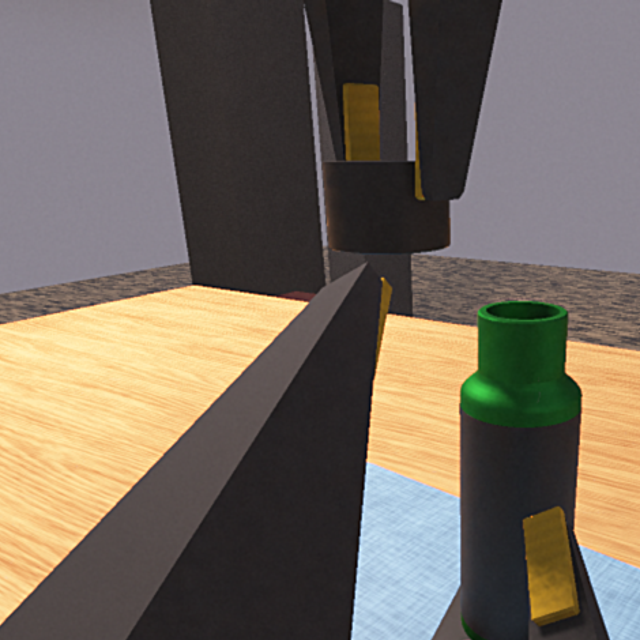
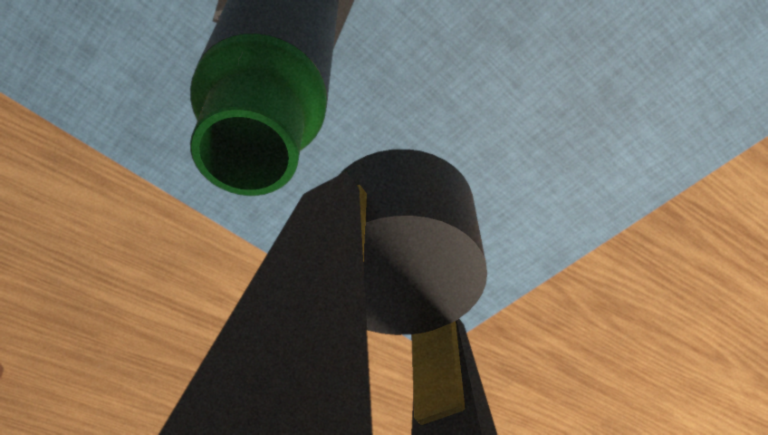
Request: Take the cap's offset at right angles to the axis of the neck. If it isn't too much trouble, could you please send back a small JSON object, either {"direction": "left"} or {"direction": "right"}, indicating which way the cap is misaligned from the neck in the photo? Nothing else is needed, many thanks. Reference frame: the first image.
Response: {"direction": "left"}
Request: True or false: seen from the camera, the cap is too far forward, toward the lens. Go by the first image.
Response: True
